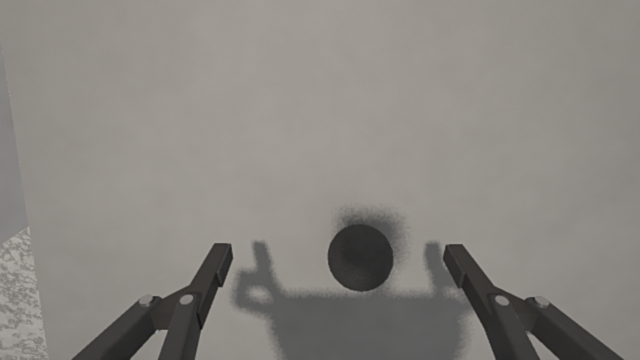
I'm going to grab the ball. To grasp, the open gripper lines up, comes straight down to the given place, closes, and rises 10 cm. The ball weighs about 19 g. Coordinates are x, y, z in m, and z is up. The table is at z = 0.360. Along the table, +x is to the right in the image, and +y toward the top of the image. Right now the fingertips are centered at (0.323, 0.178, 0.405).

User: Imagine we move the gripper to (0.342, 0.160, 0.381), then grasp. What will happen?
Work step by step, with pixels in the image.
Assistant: Open fingertips: (278, 248) and (455, 248)
Their height above the table: 0.021 m
Way in: clear.
The fingers overlap it by 0.018 m from their tips.
Width at the pads: 0.037 m
Once gripped, the pads press on it about 15° from head-on.
Weight: about 19 g
Center of mass: (360, 257), 0.008 m horizontally from the middle of where it's gripped
The pads can hold that.
Answer: It's held firmly, and lifts cleanly.

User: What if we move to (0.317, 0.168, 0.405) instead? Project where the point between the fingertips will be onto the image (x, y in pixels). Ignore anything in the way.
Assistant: (326, 267)

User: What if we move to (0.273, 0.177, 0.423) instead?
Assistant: (226, 278)
